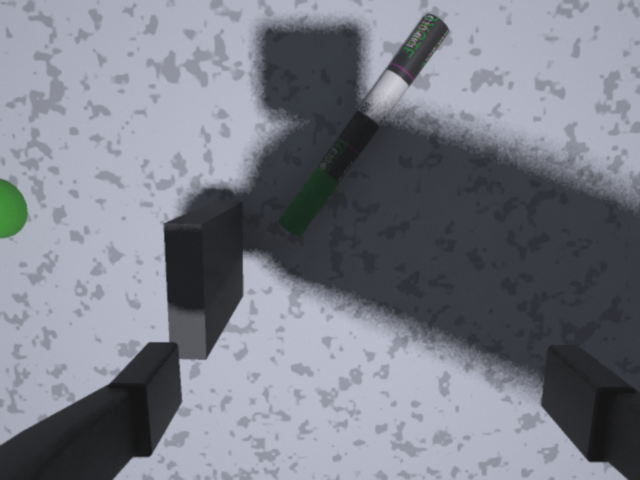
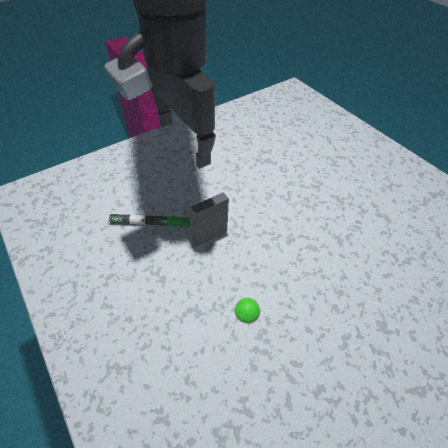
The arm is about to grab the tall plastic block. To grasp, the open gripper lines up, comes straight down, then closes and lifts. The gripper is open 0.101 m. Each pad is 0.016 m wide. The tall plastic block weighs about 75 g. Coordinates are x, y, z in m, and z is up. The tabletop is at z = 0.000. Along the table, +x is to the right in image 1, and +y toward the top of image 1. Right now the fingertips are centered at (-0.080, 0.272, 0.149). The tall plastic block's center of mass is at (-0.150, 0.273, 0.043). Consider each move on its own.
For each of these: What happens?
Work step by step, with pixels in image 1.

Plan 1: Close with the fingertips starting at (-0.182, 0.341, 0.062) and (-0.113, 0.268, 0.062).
Open fingertips: (122, 132) and (277, 289)
Their height above the table: 0.062 m
Way in: clear.
The fingers overlap it by 0.023 m from their tips.
They meet a corner or a slope.
That's too steep for friction to hold.
Answer: It slips out as the fingers close.

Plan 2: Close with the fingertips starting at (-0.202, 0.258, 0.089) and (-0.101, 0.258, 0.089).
Open fingertips: (65, 328) and (299, 330)
Their height above the table: 0.089 m
Way in: clear.
Between the pads: nothing. They close 0.003 m short of it.
Answer: The fingers miss it, and close on air.

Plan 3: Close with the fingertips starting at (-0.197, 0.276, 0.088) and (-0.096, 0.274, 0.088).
Open fingertips: (72, 288) and (310, 295)
Their height above the table: 0.088 m
Way in: clear.
Between the pads: nothing. They close 0.002 m short of it.
Answer: The fingers miss it, and close on air.
